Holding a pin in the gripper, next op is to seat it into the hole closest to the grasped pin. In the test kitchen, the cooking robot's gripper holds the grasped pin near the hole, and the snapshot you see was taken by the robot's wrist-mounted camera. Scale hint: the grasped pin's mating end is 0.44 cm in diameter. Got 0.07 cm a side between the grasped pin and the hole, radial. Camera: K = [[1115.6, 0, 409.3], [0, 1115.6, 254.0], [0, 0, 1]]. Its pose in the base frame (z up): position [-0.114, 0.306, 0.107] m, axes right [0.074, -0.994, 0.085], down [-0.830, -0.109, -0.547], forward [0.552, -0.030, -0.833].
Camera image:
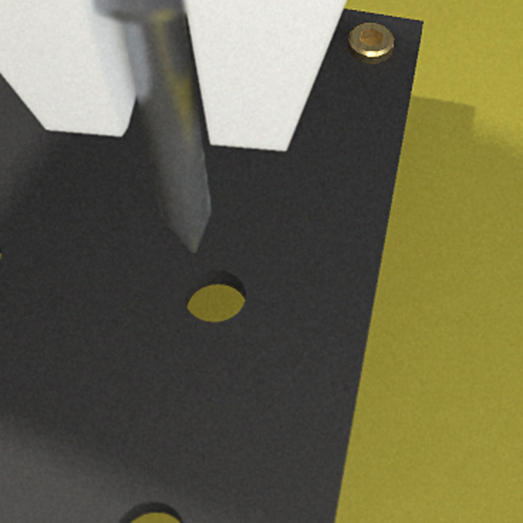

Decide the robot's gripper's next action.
Shift the pin 2 mm right and 2 mm towards the camera. Then guide it straight in.

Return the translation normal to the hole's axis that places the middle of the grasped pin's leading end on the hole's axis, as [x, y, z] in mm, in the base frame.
[-1.5, -2.0, 0.0]

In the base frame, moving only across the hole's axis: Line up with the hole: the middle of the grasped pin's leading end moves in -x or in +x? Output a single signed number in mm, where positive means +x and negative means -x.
-1

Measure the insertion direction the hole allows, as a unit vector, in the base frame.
[0.00, 0.00, -1.00]
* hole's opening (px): (215, 295)
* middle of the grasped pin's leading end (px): (193, 250)
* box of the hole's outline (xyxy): [184, 270, 245, 321]
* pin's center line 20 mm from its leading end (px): (169, 115)
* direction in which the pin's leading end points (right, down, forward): [-0.07, 0.53, 0.84]
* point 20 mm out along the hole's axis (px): (200, 171)
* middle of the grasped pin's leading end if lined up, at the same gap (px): (211, 265)
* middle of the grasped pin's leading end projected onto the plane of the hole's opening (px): (197, 280)
